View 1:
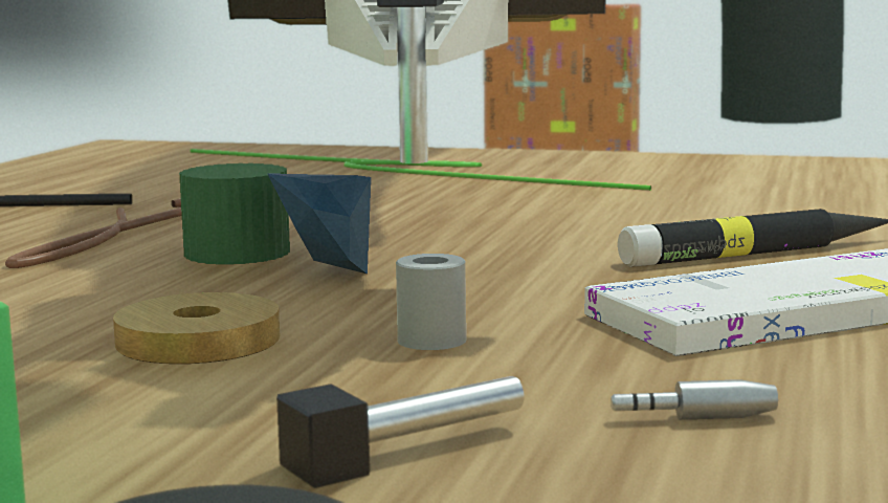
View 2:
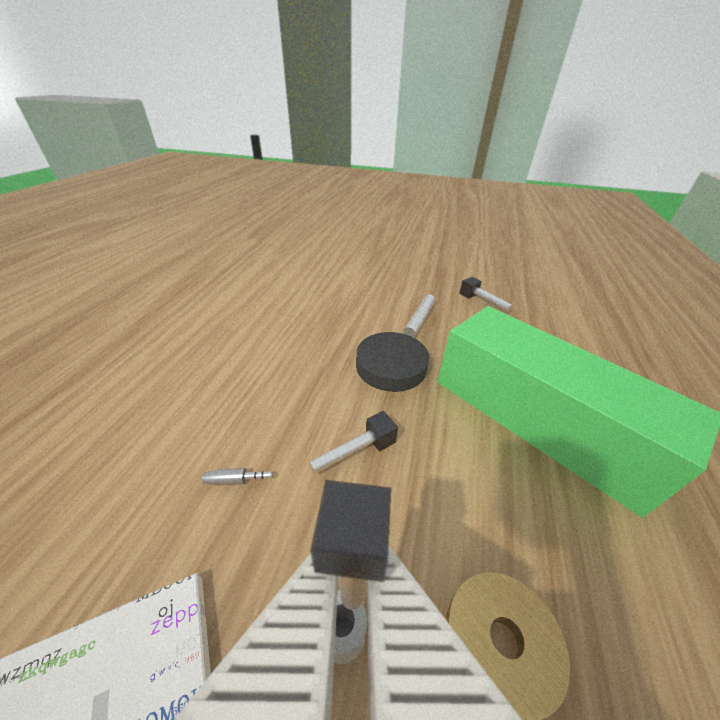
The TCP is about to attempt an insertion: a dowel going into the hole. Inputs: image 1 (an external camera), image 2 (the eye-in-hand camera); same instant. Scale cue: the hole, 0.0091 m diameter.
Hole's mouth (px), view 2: [341, 620]
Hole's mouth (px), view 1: [430, 260]

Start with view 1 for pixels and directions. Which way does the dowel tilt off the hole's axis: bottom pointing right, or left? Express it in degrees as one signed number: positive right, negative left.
0.0

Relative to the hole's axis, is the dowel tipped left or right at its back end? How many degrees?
0.0°
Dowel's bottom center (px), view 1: [414, 161]
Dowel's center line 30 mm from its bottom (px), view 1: [411, 37]
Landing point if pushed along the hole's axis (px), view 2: [352, 616]
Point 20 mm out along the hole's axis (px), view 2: [340, 604]
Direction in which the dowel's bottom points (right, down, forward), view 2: [-0.02, 0.77, 0.64]

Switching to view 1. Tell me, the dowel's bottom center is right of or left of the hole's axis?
Left

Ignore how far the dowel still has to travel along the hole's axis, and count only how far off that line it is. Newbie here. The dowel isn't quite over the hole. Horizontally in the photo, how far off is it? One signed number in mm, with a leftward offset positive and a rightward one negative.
+4 mm

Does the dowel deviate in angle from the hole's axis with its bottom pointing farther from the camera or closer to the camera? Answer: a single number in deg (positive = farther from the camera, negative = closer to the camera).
1.2

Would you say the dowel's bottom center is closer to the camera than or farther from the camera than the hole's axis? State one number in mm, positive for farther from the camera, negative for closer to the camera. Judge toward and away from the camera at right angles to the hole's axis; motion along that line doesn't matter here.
-1
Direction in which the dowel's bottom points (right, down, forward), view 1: [0.01, 0.97, 0.23]
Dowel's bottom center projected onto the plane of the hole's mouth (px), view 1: [416, 261]
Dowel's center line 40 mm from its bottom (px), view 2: [353, 536]
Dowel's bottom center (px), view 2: [352, 595]
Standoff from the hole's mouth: 25 mm

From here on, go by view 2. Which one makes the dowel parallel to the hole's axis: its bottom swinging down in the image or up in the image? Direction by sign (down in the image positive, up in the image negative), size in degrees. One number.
-1.2
